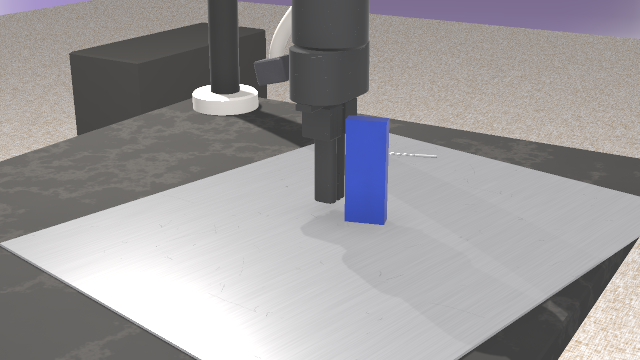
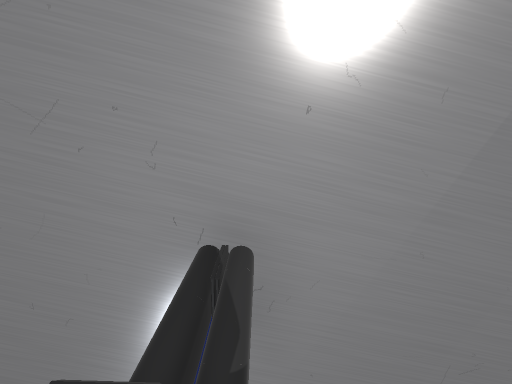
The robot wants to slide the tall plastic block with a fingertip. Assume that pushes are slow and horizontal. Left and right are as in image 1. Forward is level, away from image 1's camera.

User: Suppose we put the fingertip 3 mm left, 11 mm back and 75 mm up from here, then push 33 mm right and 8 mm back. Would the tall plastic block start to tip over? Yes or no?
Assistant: Yes
